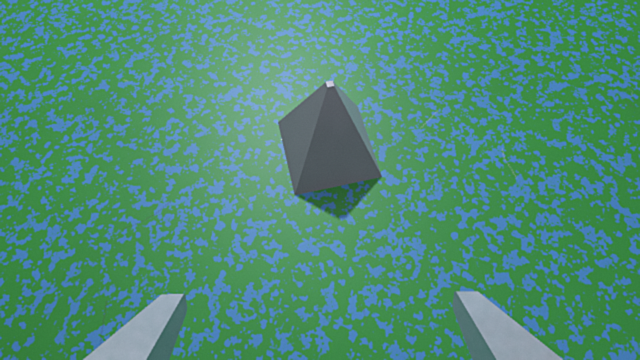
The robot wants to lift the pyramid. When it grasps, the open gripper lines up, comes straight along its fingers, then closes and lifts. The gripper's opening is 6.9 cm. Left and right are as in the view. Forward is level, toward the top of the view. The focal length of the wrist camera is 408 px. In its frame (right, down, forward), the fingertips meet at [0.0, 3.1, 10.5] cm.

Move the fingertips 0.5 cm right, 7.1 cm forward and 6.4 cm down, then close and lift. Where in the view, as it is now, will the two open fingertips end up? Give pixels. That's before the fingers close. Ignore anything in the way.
[257, 175] and [402, 174]

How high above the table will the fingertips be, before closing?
0.5 cm

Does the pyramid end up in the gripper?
No
